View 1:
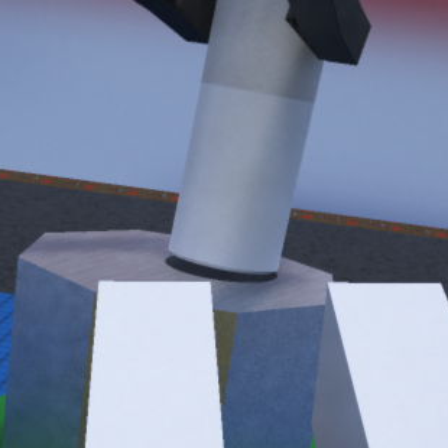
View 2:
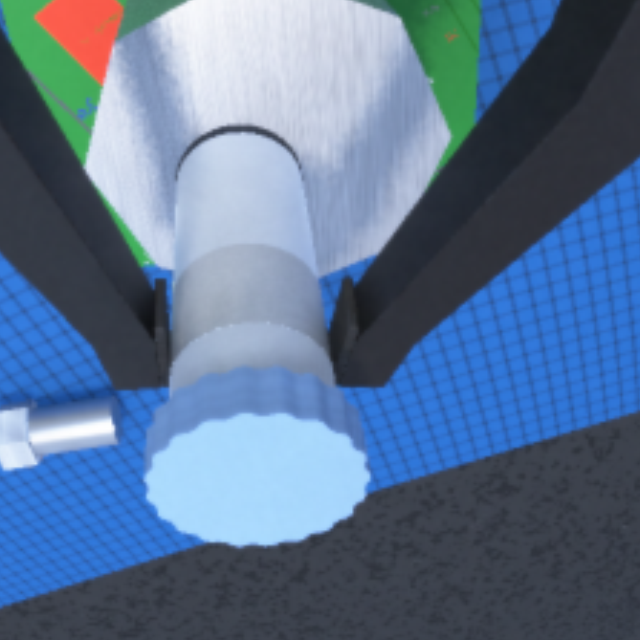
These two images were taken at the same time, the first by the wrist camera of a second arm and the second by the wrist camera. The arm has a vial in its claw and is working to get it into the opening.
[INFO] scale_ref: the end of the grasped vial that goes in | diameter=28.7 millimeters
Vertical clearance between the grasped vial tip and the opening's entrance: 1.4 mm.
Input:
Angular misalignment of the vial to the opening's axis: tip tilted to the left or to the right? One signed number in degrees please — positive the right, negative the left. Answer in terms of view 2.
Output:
1
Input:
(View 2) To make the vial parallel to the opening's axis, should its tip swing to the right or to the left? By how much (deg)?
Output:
1 degree left
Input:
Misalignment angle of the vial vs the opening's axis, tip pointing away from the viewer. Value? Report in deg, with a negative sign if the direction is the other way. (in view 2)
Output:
-5
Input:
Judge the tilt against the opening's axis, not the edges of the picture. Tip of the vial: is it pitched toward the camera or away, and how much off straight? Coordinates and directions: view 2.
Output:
Toward, 5°
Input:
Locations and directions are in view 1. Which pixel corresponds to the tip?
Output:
(222, 262)
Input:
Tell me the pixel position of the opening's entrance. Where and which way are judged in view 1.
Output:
(221, 267)
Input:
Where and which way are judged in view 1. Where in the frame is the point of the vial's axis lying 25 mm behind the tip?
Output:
(242, 166)
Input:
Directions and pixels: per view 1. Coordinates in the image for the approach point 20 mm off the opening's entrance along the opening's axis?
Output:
(232, 191)
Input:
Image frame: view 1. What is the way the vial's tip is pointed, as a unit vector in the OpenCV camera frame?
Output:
[-0.18, 0.95, 0.26]
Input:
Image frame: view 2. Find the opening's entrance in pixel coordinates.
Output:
(239, 180)
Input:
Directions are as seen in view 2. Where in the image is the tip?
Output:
(239, 183)
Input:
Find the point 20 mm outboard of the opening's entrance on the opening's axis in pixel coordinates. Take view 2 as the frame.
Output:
(243, 221)
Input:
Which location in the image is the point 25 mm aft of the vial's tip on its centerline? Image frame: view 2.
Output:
(243, 246)
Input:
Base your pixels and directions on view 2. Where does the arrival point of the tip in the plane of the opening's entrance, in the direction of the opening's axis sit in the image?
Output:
(238, 180)
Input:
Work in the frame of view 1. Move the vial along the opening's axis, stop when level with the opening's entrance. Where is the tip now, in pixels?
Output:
(221, 267)
